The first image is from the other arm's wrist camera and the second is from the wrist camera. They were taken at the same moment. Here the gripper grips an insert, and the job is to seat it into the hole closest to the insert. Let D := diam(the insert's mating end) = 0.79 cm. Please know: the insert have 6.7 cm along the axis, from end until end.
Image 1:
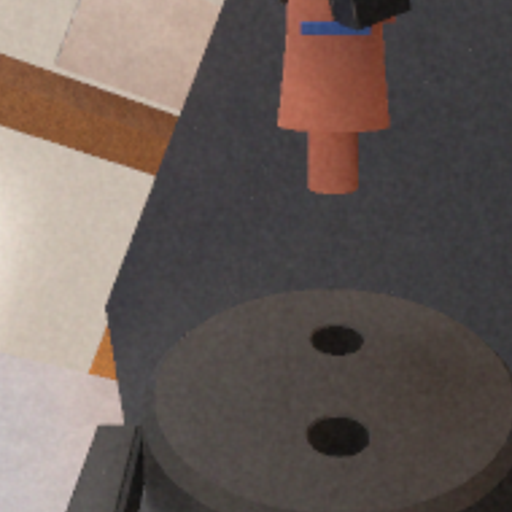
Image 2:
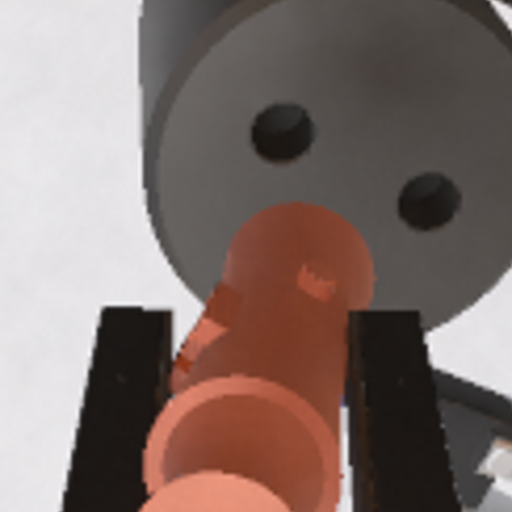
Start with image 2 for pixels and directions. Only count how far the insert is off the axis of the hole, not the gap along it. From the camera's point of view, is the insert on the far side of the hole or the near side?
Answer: The far side

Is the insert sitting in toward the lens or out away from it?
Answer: out

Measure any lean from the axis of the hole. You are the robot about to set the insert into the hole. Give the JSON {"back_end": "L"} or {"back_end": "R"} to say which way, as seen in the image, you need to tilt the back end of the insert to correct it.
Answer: {"back_end": "R"}

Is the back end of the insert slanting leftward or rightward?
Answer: It slants leftward.

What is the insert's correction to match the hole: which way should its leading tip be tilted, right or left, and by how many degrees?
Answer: Left, 11 degrees

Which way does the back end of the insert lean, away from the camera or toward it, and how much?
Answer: Toward the camera, 9 degrees.

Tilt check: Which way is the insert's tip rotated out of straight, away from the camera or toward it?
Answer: The tip is rotated 9° away from the camera.
